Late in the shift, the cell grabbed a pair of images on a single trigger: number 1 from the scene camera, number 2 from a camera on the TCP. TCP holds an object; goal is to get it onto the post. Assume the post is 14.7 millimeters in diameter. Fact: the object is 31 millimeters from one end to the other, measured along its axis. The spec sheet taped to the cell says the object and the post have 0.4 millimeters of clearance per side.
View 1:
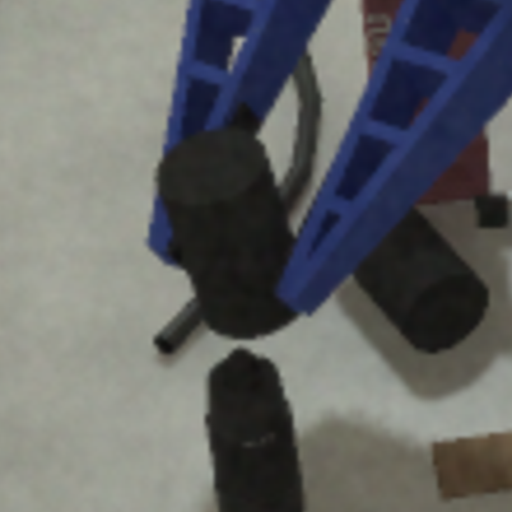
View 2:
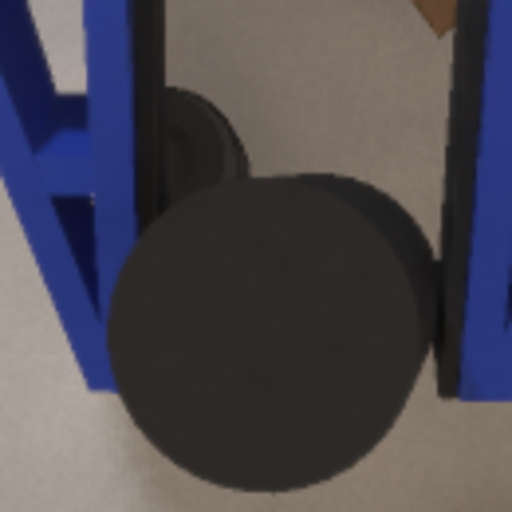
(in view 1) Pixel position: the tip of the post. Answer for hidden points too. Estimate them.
(239, 356)
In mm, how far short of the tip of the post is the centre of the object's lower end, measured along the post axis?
30 mm
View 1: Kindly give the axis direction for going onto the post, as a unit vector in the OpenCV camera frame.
[0.07, 0.73, 0.68]
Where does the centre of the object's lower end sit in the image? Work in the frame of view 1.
(256, 301)
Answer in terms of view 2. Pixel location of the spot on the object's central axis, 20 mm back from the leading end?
(285, 320)
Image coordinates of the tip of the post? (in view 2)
(151, 154)
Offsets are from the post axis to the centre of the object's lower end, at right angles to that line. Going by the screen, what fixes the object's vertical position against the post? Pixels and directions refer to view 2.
Bring it higher
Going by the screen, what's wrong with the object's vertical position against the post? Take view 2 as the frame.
It's low
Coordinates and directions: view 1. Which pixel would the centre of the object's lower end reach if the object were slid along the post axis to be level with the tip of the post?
(274, 428)
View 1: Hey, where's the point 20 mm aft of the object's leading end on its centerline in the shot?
(227, 214)
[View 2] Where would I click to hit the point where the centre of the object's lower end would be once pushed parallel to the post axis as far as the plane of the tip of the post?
(316, 295)
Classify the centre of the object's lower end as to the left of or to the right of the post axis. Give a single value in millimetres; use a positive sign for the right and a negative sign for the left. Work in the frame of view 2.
+15
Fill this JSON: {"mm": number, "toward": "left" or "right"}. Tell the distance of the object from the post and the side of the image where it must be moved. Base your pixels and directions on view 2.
{"mm": 15, "toward": "left"}
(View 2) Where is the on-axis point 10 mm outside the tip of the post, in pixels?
(141, 145)
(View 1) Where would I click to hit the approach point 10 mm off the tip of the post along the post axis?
(233, 315)
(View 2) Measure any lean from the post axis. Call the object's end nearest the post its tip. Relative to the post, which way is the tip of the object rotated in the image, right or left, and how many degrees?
Right, 7 degrees
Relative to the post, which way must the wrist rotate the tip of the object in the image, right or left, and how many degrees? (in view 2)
Left, 7 degrees
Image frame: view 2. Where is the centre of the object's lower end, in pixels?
(319, 296)
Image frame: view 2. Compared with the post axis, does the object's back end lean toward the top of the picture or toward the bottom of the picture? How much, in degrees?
down, 4°
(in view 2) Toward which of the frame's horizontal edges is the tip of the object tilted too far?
Toward the top edge
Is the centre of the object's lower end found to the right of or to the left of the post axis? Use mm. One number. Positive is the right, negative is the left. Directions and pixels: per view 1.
+4
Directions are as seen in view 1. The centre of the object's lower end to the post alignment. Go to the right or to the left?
left
